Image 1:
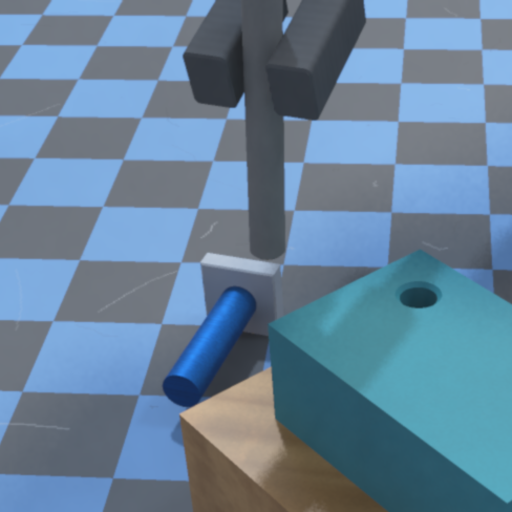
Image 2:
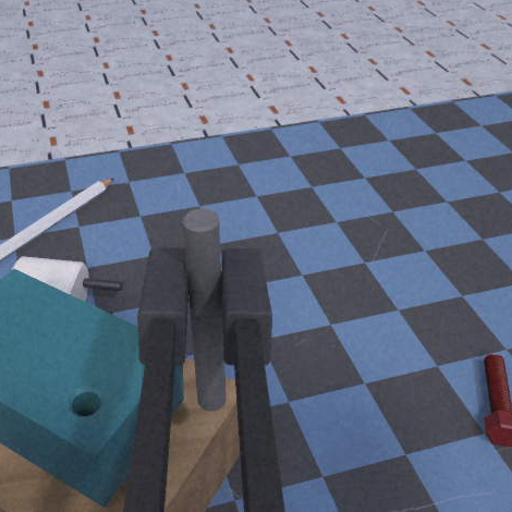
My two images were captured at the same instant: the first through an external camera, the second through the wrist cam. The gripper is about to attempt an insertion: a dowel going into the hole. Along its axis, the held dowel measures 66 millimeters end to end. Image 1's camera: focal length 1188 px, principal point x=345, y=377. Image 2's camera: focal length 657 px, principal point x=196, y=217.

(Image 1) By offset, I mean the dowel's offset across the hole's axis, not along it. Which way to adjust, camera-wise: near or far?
Near.
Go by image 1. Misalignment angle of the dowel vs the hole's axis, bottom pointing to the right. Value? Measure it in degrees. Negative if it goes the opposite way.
-2
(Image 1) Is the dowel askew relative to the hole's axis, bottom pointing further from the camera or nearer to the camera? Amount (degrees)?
1 deg further
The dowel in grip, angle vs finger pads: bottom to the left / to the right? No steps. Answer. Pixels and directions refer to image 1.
left
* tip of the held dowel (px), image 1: x=267, y=251
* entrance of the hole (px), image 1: x=418, y=294
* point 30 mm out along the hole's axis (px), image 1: x=421, y=173
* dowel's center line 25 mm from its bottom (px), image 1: x=265, y=153
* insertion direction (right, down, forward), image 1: [0.02, 0.77, 0.63]
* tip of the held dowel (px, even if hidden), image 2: x=211, y=400
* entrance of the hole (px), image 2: x=85, y=401
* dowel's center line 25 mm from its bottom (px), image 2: x=208, y=341
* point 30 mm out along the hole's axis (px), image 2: x=73, y=331
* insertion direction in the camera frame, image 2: [0.01, 0.78, 0.62]
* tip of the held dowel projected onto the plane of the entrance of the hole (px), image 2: x=211, y=406
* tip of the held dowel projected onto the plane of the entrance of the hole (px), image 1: x=268, y=262
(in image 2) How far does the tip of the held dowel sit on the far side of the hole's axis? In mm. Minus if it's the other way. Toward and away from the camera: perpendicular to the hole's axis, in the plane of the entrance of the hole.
-6.4
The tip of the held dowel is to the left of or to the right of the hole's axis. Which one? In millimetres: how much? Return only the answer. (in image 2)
35.6 mm right
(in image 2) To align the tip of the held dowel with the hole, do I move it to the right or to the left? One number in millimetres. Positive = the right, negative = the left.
-35.6
